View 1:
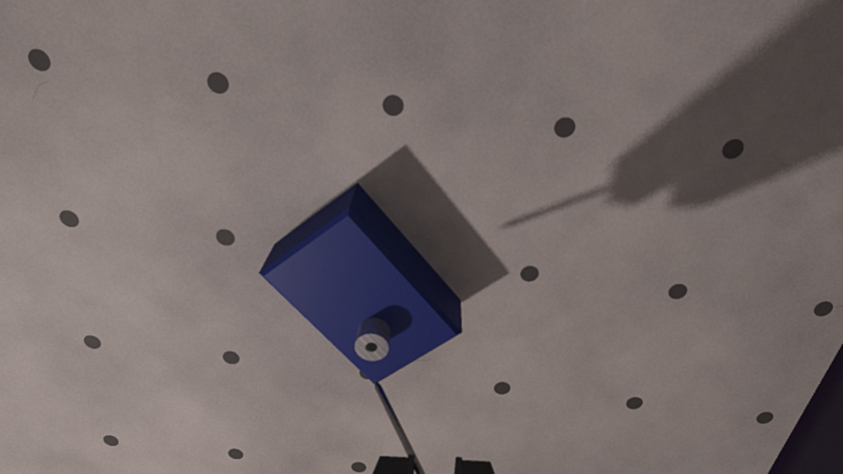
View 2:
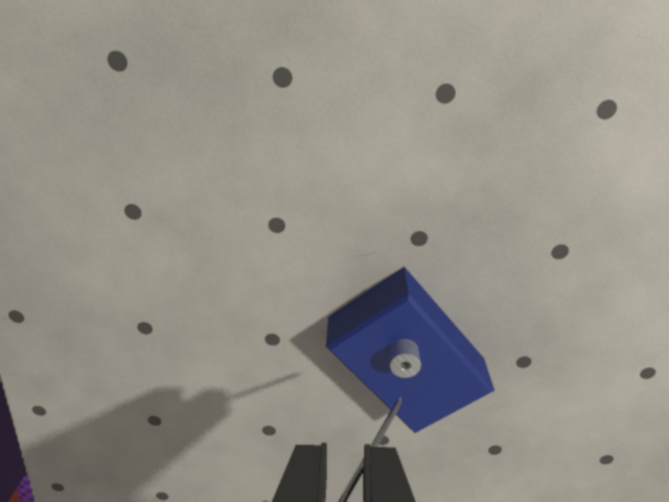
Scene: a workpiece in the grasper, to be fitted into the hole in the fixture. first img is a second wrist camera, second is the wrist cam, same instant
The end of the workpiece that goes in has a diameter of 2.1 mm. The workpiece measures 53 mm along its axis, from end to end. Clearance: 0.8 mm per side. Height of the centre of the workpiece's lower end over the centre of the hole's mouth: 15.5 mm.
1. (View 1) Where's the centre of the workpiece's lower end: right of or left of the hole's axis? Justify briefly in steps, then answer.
Tip at (374, 379), hole at (371, 347)
Gap along the axis ≈ 15.5 mm
Pushed straight in, it lands at (379, 346)
Its miss has a component of 7.9 px right
Scale that way ≈ 3.15 px/mm
Offset = 7.9 / 3.15 = 2.5 mm
Answer: Right
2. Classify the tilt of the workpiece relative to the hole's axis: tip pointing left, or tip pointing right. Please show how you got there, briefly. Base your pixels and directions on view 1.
Tip at (374, 379)
30 mm back along its center line: (412, 457)
If it were straight, that would be at (361, 461)
The difference has a component of 50.0 px right
At about 3.96 px/mm, that's 50.0 / 3.96 = 12.6 mm
Its back end leans asin(12.6 / 30) = 25° that way, so its tip points left
Answer: Left
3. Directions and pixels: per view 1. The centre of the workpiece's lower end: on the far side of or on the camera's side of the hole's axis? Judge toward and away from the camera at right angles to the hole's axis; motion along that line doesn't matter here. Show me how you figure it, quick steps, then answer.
View 1: tip at (374, 379), hole at (371, 347)
View 2: tip at (401, 397), hole at (405, 365)
Let g be the gap along the axis, d the offset away from view 1's camera, and s the offset to the right in view 1
s ≈ 2.5 mm
In view 1 it looks 9.1 mm out along the axis: 0.63 g + 0.78 d - 0.01 s = 9.1
In view 2 it looks 10.1 mm out along the axis: 0.65 g - 0.73 d - 0.22 s = 10.1
Solving: g = 15.5 mm, d = -0.8 mm
Answer: Camera's side
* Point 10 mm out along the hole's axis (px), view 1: (367, 368)
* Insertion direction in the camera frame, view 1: [0.03, -0.47, 0.88]
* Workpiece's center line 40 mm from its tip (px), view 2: (349, 488)
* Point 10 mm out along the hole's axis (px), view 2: (408, 385)
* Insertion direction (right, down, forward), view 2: [0.03, -0.47, 0.88]
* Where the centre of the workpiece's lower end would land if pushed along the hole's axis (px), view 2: (398, 366)
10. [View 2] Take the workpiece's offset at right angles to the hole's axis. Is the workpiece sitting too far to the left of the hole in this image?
Yes
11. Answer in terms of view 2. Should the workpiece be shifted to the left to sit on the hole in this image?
No
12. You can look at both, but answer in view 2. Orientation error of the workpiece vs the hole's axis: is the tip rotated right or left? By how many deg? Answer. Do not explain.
Right, 24°
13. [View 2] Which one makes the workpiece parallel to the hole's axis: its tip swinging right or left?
Left
